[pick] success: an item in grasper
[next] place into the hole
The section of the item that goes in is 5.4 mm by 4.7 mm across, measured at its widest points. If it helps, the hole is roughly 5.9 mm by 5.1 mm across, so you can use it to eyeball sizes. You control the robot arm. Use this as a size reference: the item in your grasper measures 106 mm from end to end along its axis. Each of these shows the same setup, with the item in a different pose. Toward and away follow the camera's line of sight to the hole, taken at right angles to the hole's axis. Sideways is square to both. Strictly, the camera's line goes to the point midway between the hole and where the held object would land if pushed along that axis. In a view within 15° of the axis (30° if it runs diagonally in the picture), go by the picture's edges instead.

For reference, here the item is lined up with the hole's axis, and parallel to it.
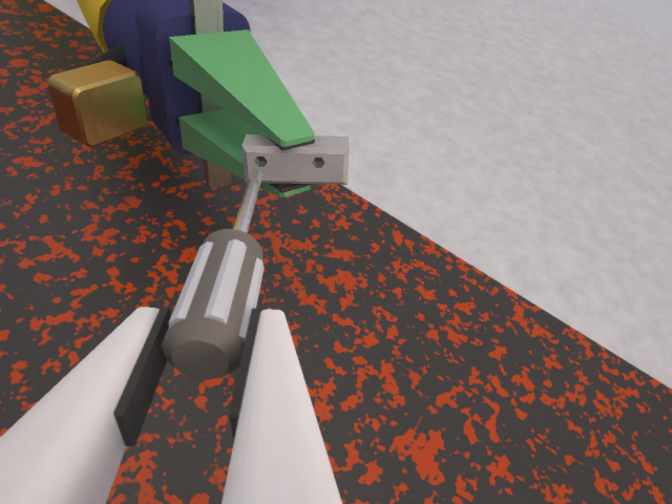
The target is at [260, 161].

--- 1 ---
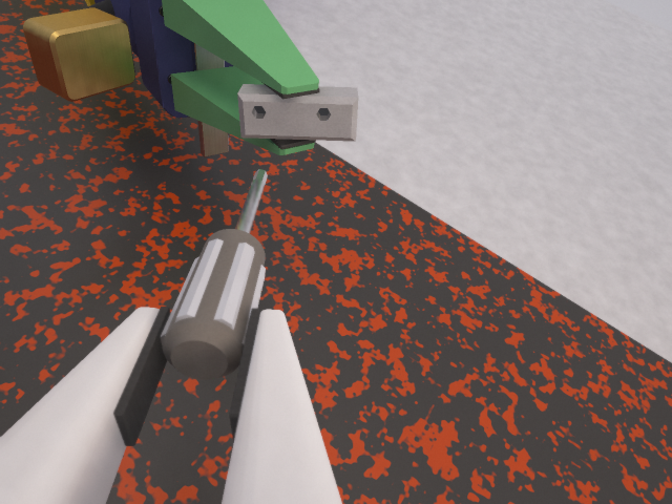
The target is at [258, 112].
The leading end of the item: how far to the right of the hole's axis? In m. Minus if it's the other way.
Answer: 0.009

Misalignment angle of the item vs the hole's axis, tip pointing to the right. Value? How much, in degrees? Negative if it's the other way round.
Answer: 1

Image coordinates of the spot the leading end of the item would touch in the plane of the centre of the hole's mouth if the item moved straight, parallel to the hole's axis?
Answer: [261, 172]

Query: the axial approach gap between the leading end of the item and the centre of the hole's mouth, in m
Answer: 0.001 m

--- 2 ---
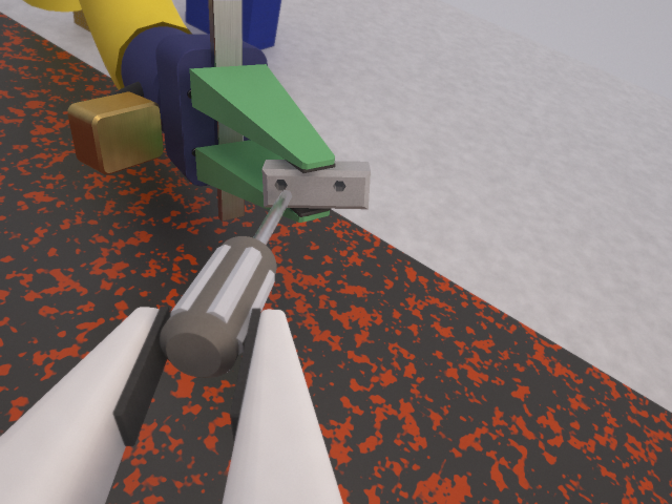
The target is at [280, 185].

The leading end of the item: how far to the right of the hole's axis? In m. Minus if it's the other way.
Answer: 0.003

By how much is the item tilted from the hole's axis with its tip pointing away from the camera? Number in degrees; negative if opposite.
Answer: -2

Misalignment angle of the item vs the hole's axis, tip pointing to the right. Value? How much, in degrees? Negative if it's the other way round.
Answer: 7

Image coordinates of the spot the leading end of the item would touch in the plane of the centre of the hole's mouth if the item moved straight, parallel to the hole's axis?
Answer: [287, 190]

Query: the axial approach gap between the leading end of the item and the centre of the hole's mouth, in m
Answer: 0.005 m

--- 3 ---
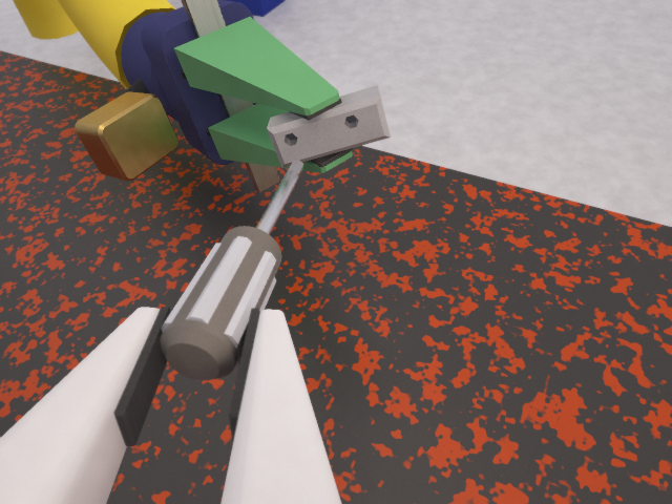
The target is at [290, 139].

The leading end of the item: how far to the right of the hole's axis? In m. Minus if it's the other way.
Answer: 0.005

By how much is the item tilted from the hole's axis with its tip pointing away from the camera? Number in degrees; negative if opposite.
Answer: -5

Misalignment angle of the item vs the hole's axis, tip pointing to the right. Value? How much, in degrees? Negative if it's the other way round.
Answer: 10

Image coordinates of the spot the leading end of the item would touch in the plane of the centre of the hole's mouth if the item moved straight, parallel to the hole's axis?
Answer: [298, 162]

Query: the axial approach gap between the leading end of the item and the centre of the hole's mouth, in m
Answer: 0.003 m

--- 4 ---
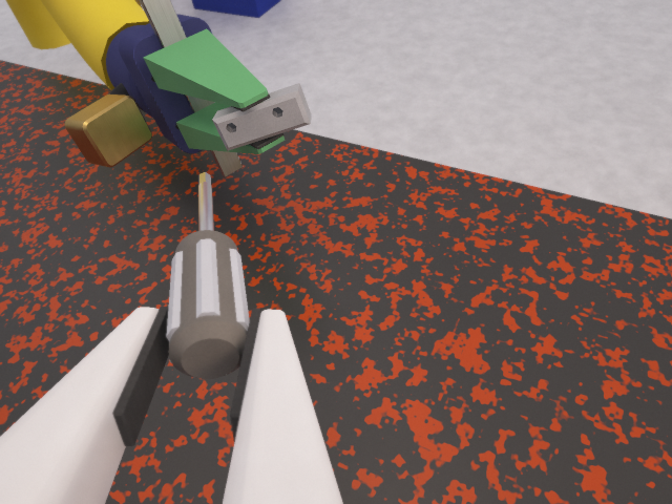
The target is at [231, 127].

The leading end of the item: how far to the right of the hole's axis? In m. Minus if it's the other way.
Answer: -0.001

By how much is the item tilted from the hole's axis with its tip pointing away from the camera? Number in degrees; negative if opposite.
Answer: 7

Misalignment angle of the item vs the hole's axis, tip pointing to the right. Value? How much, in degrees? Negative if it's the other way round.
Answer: -11

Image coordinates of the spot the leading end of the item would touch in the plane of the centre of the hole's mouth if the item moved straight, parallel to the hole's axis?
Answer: [228, 128]

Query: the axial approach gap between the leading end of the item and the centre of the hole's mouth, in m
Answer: 0.058 m

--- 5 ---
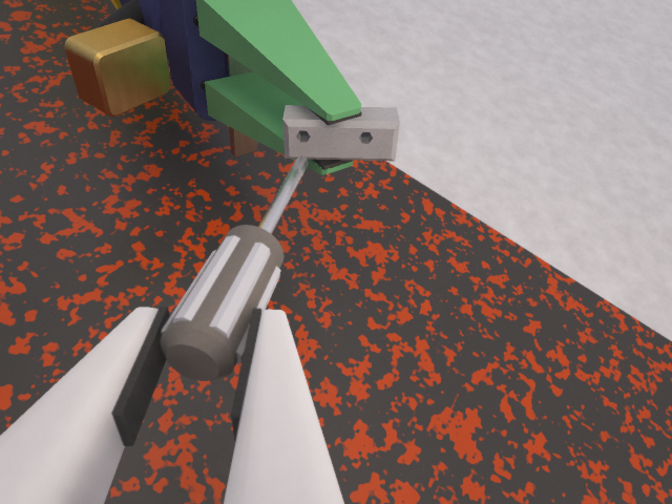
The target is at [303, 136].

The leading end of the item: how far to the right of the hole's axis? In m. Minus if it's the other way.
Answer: 0.001

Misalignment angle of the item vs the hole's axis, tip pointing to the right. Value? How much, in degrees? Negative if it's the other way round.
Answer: 12

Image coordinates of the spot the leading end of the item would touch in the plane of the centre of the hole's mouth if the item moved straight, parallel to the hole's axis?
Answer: [303, 154]

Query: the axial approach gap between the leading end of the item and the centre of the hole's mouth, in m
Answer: 0.006 m

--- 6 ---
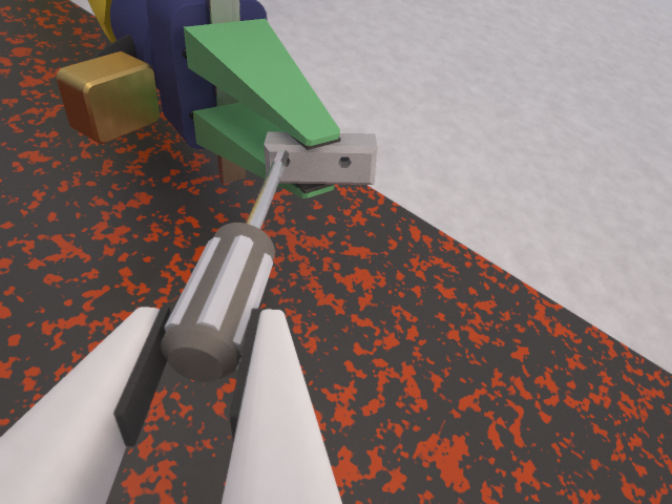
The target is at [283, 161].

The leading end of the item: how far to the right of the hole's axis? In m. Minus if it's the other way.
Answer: -0.001

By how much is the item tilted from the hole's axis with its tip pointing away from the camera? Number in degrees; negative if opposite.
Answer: -6

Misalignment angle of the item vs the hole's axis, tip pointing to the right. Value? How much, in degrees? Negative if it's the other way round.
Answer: 6

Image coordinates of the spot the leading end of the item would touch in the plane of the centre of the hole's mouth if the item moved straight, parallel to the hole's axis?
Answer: [283, 150]

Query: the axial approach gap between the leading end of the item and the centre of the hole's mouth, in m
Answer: 0.004 m

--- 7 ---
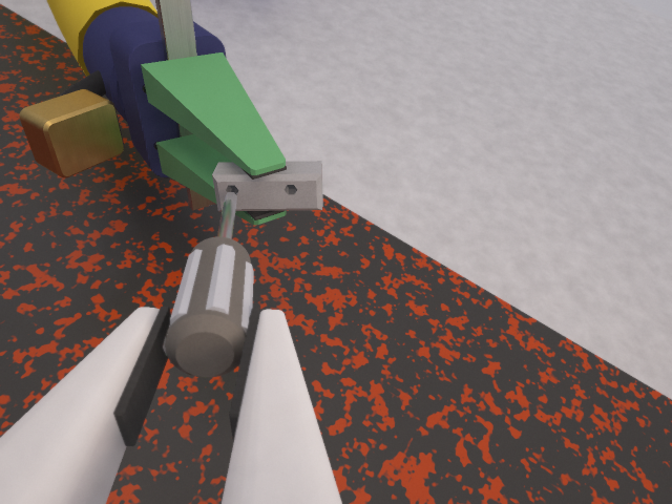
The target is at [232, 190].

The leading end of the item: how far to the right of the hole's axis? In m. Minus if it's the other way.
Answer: 0.001

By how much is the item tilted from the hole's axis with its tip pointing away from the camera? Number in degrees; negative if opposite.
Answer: 9

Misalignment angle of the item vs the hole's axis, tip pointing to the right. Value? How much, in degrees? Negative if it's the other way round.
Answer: -4

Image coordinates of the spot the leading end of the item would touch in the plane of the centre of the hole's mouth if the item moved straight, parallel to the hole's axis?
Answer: [232, 193]

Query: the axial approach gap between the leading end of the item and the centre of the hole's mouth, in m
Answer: 0.004 m
